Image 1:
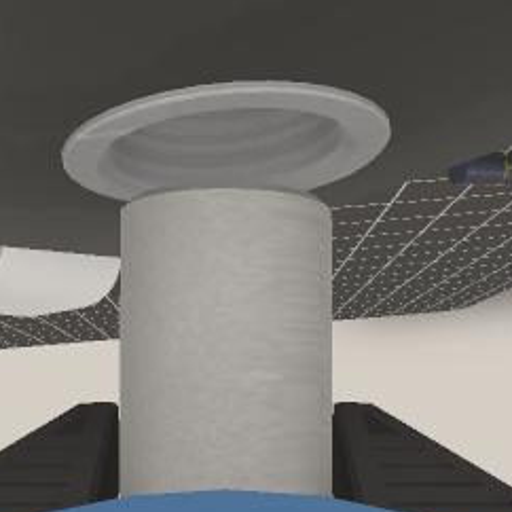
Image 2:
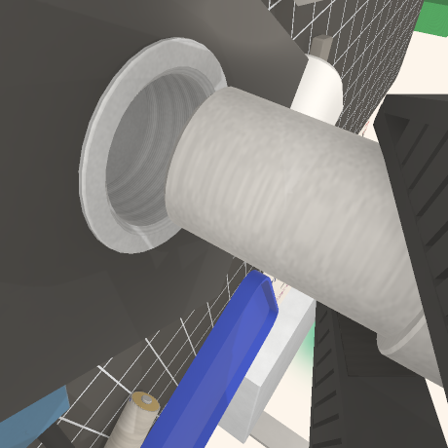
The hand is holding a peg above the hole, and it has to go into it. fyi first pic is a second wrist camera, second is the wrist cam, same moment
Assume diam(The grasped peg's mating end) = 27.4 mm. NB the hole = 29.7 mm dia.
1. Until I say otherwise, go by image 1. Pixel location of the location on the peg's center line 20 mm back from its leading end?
[225, 359]

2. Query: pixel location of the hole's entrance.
[226, 160]

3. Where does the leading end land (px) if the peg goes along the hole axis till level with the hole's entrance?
[222, 169]

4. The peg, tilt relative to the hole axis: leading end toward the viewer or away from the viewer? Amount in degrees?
2° toward

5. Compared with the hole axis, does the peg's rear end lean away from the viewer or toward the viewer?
away

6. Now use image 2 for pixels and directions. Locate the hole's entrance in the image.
[171, 158]

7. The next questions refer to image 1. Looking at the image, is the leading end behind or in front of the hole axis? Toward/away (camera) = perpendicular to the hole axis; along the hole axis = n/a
behind

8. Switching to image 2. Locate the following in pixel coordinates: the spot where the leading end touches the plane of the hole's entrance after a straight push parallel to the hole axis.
[183, 149]

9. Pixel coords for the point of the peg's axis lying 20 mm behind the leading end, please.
[299, 202]

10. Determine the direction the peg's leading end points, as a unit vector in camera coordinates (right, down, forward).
[-0.85, -0.45, 0.29]

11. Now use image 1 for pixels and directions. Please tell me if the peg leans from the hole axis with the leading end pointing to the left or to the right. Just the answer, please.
right

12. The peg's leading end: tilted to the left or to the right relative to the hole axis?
right

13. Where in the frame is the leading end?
[225, 206]

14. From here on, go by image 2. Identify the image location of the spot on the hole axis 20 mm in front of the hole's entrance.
[263, 198]

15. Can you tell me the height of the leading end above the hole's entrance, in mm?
4.9

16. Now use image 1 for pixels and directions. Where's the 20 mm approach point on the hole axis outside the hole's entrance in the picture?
[240, 317]

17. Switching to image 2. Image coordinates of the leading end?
[204, 158]
